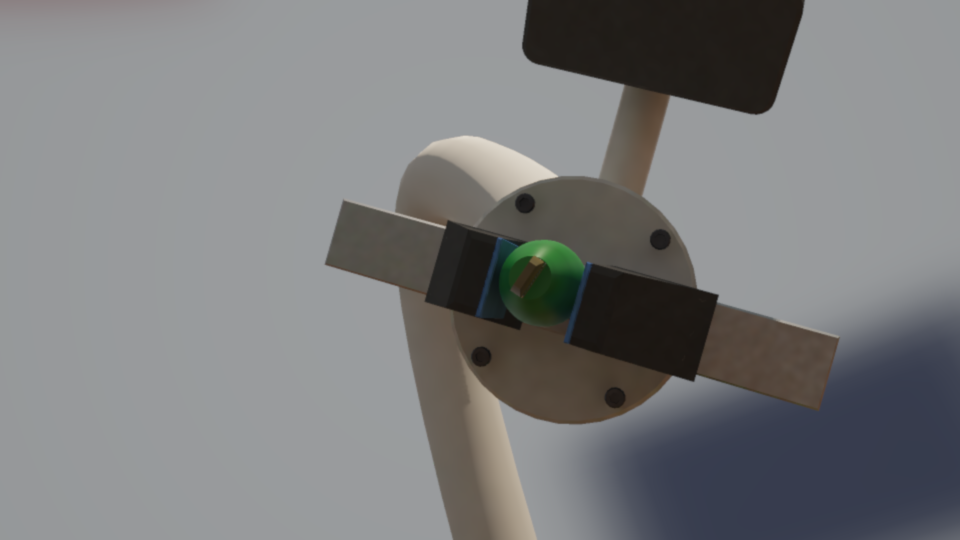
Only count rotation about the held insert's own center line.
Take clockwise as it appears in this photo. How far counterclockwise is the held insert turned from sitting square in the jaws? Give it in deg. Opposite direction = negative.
-18
